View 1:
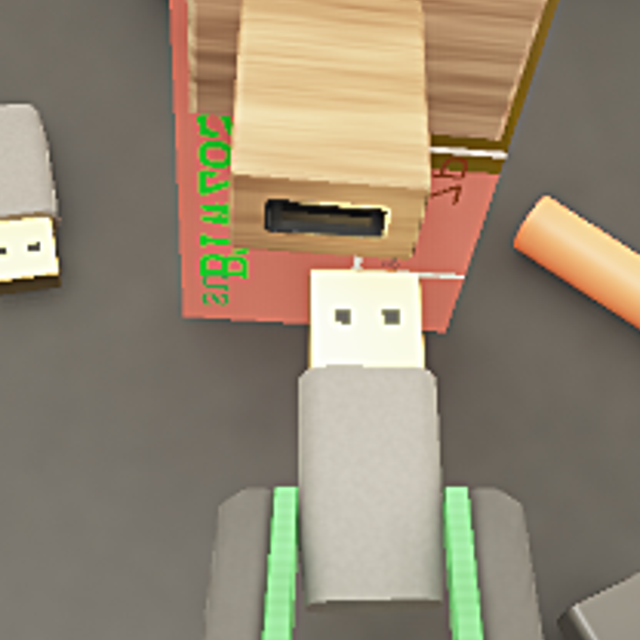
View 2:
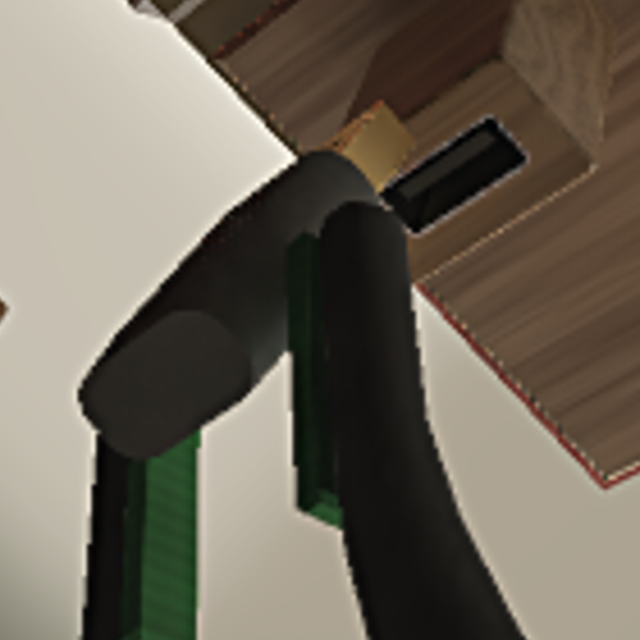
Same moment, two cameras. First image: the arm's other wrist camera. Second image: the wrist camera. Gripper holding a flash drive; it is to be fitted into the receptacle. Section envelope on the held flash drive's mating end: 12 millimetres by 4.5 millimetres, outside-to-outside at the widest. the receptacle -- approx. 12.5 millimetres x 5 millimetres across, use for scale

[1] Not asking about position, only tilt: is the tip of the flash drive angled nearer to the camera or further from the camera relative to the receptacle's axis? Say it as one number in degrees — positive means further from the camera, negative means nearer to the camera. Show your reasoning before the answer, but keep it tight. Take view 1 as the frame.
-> Tip at x=363, y=279
30 mm back along its center line: x=372, y=541
If it were straight, that would be at x=366, y=528
The difference has a component of 15.1 px further from the camera
At about 3.76 px/mm, that's 15.1 / 3.76 = 4.0 mm
Its tail end leans asin(4.0 / 30) = 8° that way, so its tip points nearer to the camera
So: -8

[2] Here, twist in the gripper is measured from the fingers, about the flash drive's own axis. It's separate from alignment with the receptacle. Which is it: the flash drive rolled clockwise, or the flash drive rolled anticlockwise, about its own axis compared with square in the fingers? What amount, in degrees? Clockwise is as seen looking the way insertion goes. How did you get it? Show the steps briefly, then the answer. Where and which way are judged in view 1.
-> Across its tip, its midline runs from x=309, y=278 to x=416, y=280
Square in the fingers, that would run from x=309, y=280 to x=417, y=278
So it's rolled about 5° clockwise
So: 5° clockwise

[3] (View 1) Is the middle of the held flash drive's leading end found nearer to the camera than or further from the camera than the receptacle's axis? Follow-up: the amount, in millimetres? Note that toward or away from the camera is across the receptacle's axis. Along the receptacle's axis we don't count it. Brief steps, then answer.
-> View 1: tip at x=363, y=279, receptacle at x=326, y=219
View 2: tip at x=347, y=159, receptacle at x=451, y=177
Let g be the gap along the axis, d the offset away from view 1's camera, and s the offset to the right in view 1
s ≈ 3.9 mm
In view 1 it looks 6.5 mm out along the axis: 0.78 g + 0.62 d - 0.01 s = 6.5
In view 2 it looks -8.5 mm across the axis (right is positive): -0.88 d - 0.48 s = -8.5
Solving: g = 2.4 mm, d = 7.5 mm
So: 7.5 mm further

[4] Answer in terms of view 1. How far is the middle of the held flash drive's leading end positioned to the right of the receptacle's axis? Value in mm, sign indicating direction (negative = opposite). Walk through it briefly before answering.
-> Tip at x=363, y=279, receptacle at x=326, y=219
Gap along the axis ≈ 2.4 mm
Pushed straight in, it lands at x=363, y=262
Its miss has a component of 36.1 px to the right
Scale that way ≈ 9.15 px/mm
Offset = 36.1 / 9.15 = 3.9 mm
So: 3.9
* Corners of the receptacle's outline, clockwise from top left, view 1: x=269, y=200, x=388, y=209, x=381, y=237, x=267, y=229
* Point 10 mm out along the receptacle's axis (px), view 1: x=326, y=297
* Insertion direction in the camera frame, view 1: [-0.02, -0.88, 0.48]
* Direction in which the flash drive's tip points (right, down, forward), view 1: [-0.04, -0.93, 0.36]
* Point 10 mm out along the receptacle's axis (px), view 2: x=432, y=239
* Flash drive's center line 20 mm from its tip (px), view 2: x=259, y=268
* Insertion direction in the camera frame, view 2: [0.24, -0.48, 0.84]
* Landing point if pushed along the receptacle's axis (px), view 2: x=353, y=145
